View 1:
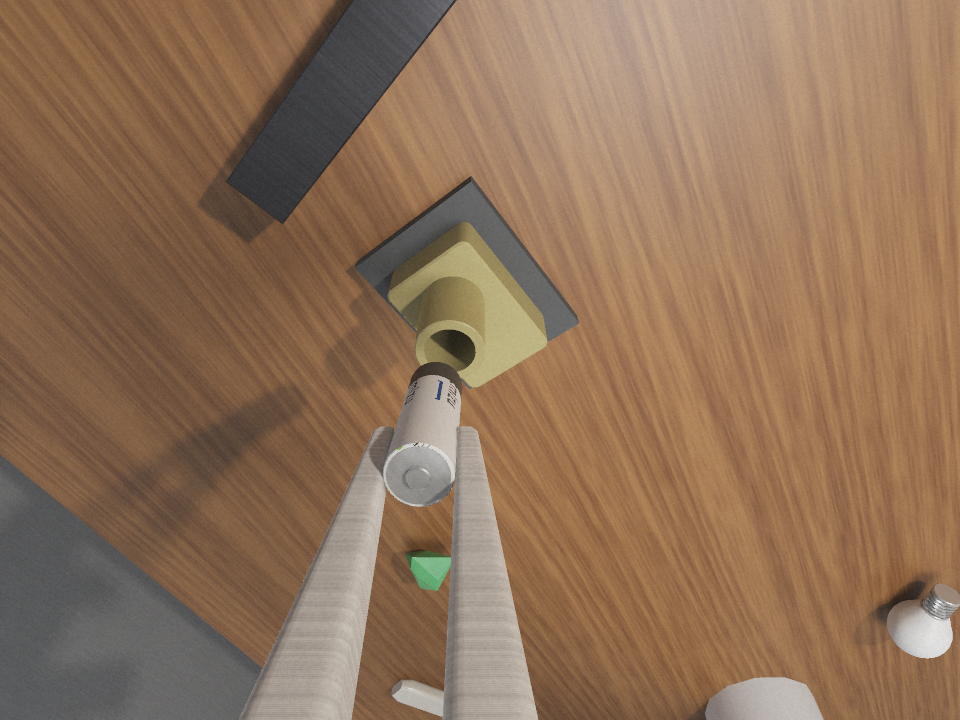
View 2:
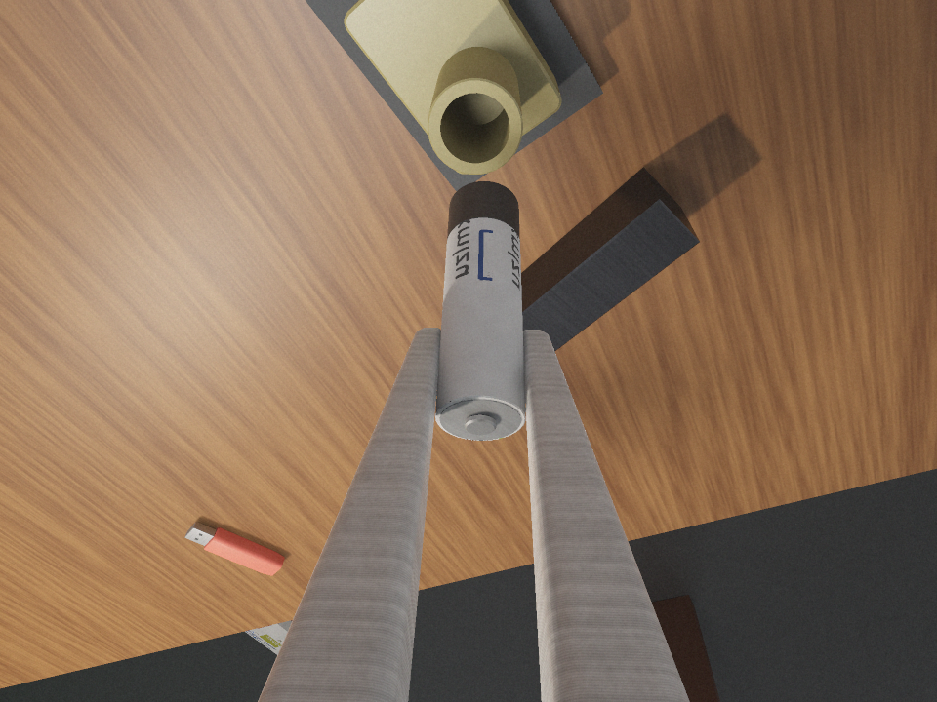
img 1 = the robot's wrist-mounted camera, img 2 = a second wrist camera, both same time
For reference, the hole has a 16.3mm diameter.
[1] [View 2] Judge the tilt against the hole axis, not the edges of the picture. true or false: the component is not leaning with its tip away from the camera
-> true
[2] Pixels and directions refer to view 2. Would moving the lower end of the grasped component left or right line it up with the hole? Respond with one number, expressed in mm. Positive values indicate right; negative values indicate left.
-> -2.6
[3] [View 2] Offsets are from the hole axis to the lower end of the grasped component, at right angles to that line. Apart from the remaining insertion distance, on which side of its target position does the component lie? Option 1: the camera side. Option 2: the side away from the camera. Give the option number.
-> 2
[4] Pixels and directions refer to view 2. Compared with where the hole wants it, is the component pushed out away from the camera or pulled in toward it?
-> Pushed out
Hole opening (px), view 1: [449, 351]
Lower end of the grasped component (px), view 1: [436, 386]
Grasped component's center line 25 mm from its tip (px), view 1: [428, 423]
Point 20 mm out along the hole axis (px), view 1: [447, 389]
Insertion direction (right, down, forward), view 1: [0.00, -0.57, 0.82]
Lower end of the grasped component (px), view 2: [484, 207]
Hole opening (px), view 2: [475, 129]
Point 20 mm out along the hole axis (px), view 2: [473, 161]
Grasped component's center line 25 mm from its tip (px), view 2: [482, 300]
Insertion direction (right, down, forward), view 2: [0.03, -0.63, 0.78]
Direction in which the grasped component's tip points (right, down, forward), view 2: [0.03, -0.81, 0.58]
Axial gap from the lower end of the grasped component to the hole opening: 27.4 mm
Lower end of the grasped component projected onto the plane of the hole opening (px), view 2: [485, 157]
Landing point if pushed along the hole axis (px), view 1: [441, 333]
